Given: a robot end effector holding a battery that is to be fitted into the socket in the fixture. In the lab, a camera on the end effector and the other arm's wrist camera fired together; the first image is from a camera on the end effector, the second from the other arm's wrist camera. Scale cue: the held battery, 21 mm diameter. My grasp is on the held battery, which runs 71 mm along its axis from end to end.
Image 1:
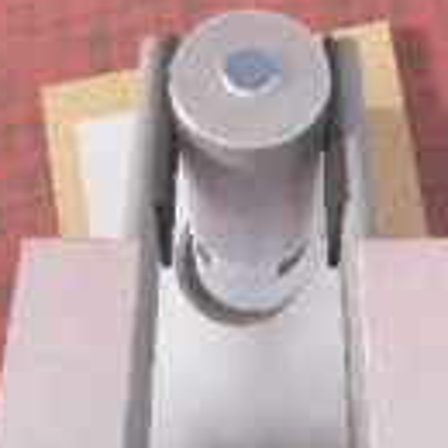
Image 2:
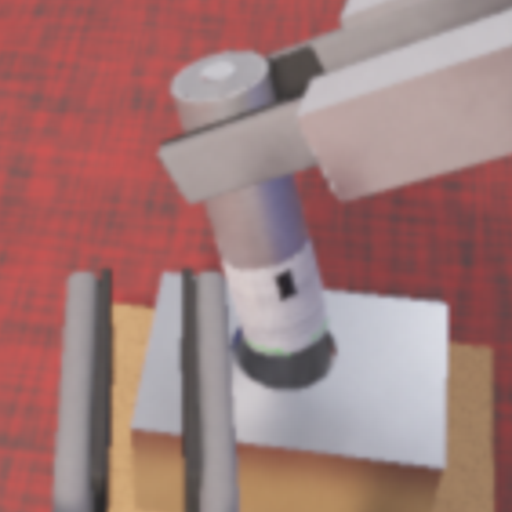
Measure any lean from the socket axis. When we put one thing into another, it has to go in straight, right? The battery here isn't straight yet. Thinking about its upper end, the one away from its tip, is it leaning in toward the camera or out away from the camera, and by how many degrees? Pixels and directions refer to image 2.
Out away from the camera, 10.8 degrees.
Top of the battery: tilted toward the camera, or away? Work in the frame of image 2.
Away
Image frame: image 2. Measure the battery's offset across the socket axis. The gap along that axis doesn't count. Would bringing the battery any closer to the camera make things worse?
No
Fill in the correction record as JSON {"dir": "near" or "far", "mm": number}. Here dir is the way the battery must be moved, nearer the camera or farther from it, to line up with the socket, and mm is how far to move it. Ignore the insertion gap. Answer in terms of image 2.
{"dir": "near", "mm": 3.0}
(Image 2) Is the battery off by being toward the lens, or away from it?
Away from the lens, 3.0 mm.
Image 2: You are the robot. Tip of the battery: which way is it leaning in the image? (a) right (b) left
a
